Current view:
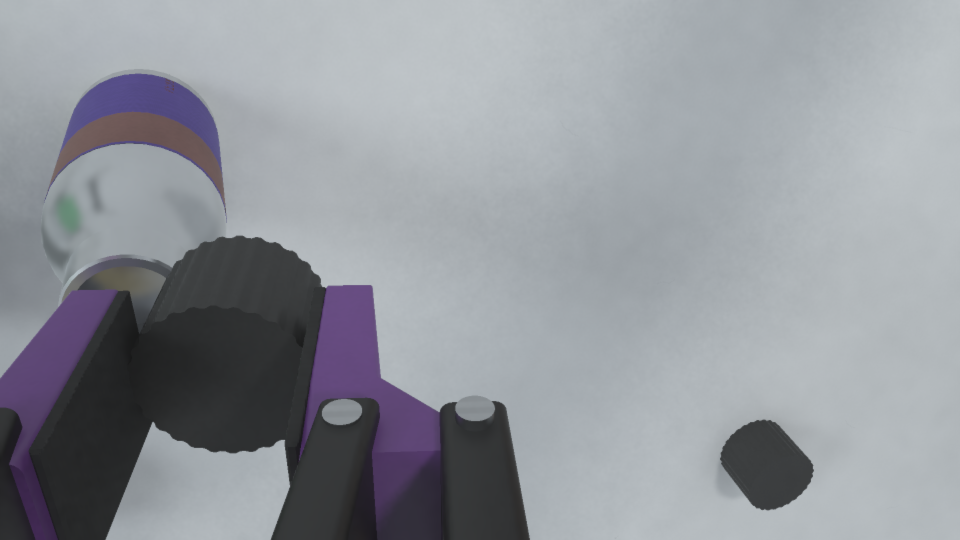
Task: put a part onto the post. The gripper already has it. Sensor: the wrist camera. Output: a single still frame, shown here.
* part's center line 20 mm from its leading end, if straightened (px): [255, 378]
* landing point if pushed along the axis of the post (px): [245, 290]
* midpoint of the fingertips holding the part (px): [232, 350]
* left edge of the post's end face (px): [60, 314]
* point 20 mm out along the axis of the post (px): [122, 384]
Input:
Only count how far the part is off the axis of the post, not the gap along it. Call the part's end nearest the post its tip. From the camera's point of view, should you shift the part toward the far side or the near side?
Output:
The far side
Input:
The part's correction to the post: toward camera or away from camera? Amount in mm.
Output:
Away from camera, 4.0 mm.
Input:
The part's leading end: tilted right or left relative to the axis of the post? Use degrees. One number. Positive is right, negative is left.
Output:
13
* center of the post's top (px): [129, 312]
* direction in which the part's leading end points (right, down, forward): [-0.06, -0.51, 0.86]
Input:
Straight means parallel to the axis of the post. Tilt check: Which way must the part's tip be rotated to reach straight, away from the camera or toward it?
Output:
The tip must be rotated 2° away from the camera.
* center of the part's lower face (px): [247, 307]
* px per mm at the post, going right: 6.5
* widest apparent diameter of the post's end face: 134 px
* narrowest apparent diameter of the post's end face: 105 px
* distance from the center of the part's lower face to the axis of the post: 19.1 mm
